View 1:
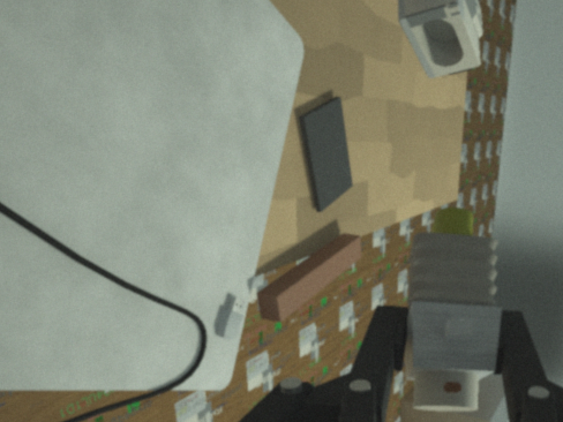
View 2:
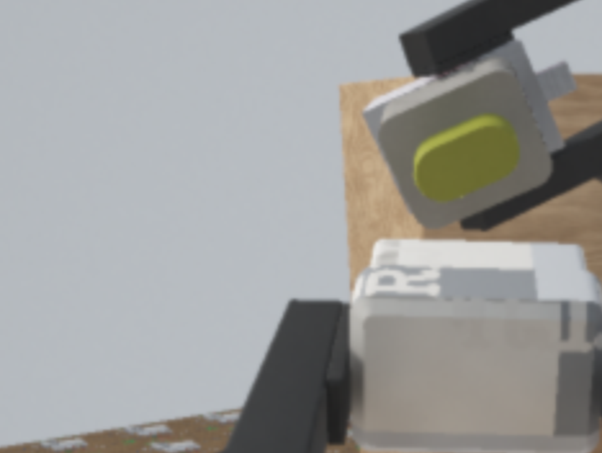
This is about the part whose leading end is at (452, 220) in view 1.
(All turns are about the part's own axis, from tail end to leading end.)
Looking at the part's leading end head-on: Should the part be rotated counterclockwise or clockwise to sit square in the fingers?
clockwise

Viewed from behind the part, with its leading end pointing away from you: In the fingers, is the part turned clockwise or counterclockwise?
clockwise

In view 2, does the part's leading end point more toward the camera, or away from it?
toward

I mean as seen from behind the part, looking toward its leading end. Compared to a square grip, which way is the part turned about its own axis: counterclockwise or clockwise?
clockwise
